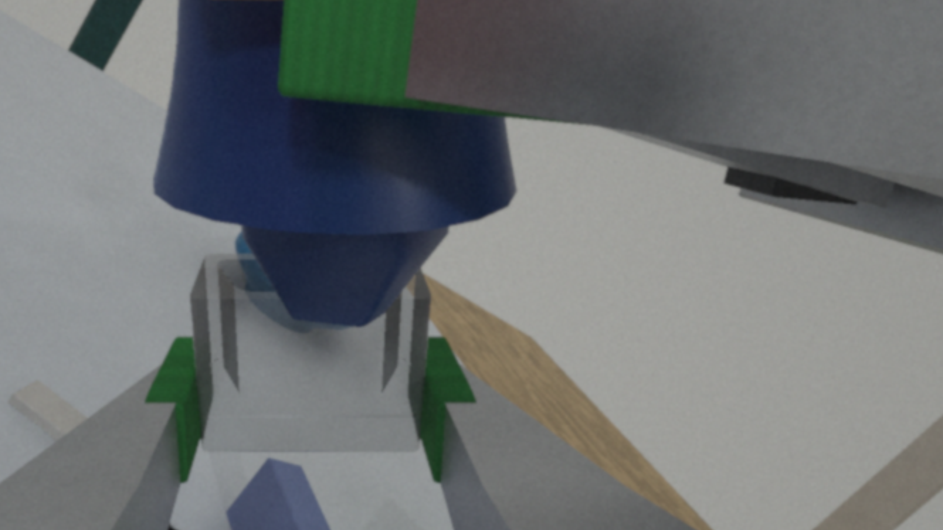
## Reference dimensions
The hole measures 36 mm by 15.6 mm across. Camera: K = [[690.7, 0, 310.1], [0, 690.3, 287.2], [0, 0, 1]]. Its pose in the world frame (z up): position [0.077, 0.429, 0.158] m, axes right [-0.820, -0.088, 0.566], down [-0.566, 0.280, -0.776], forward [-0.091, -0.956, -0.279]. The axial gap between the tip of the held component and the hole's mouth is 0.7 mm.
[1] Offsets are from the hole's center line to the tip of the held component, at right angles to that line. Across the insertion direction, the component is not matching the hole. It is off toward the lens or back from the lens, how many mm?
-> Toward the lens, 18 mm.

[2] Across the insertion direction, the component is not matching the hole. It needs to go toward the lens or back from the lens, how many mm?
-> Back from the lens, 18 mm.

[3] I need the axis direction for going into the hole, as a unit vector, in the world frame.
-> [-0.55, -0.13, -0.82]

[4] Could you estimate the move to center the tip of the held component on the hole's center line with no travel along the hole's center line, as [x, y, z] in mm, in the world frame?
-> [5.4, -17.7, -0.8]

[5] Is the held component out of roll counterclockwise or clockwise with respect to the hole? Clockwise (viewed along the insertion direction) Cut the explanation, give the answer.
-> clockwise

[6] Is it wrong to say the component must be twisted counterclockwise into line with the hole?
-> No

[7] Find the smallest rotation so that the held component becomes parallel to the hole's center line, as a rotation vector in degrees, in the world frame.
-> [0, 0, 0]
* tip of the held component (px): [331, 314]
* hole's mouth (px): [310, 274]
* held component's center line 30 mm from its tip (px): [335, 127]
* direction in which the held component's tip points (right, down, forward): [-0.01, 0.92, 0.40]
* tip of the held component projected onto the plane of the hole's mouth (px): [331, 318]
